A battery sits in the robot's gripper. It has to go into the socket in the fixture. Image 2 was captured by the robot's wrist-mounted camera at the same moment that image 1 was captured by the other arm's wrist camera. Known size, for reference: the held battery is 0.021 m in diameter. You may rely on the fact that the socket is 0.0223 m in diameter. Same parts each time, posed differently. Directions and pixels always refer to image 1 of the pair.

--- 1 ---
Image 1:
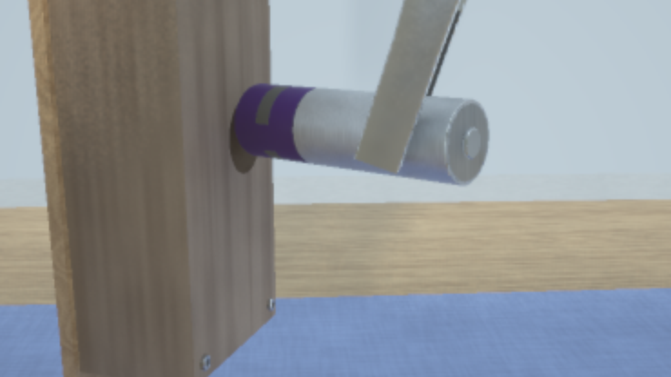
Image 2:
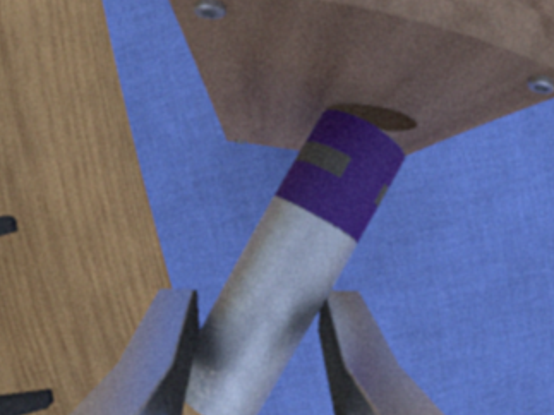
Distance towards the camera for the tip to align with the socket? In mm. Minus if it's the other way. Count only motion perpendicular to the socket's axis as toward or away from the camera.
-2.9

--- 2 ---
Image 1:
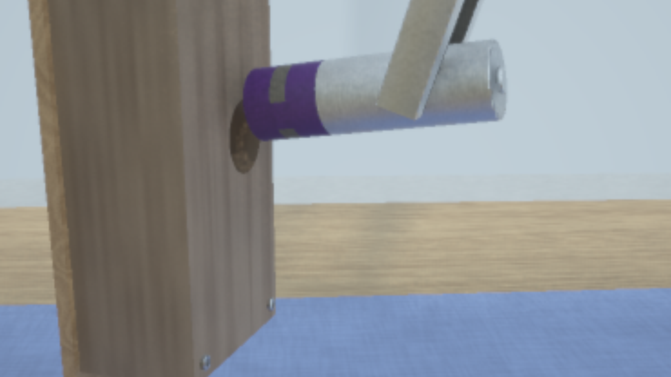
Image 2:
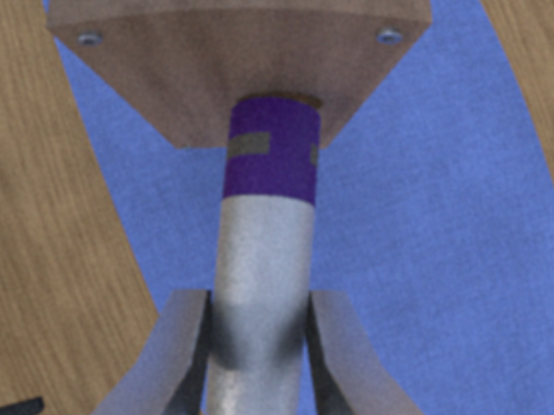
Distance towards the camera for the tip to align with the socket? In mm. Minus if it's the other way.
-2.8

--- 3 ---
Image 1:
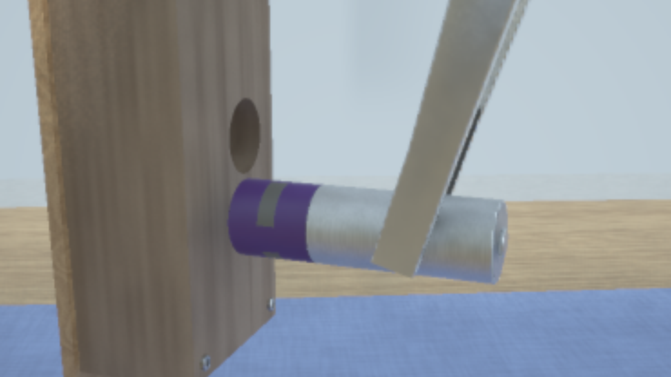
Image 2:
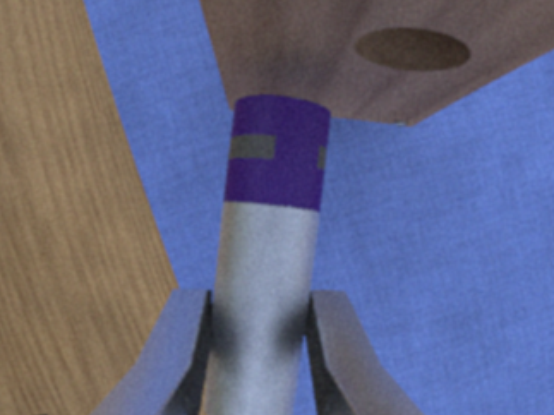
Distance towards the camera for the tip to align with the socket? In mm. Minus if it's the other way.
-18.5

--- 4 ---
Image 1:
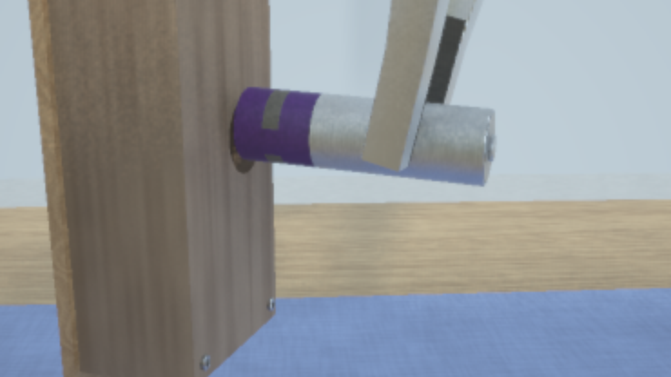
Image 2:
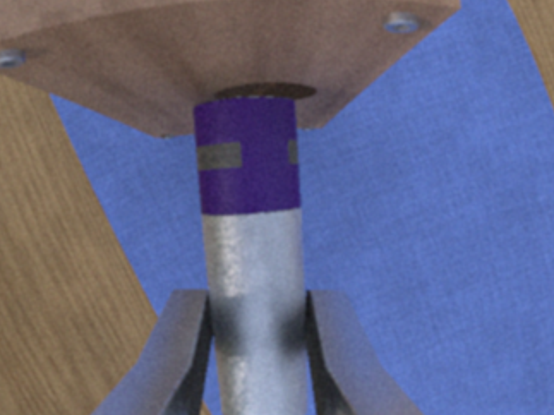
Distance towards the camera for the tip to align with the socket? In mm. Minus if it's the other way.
-5.3

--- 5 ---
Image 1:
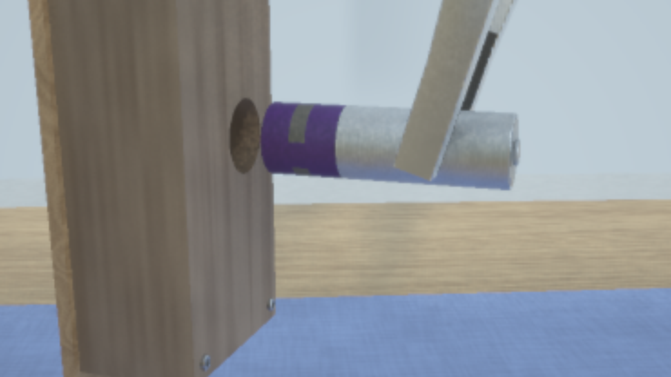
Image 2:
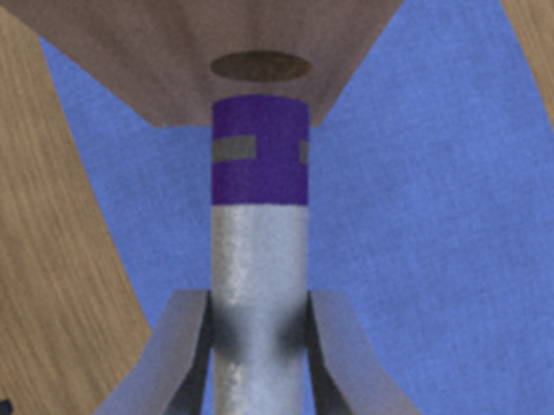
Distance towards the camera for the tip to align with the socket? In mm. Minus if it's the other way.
0.0
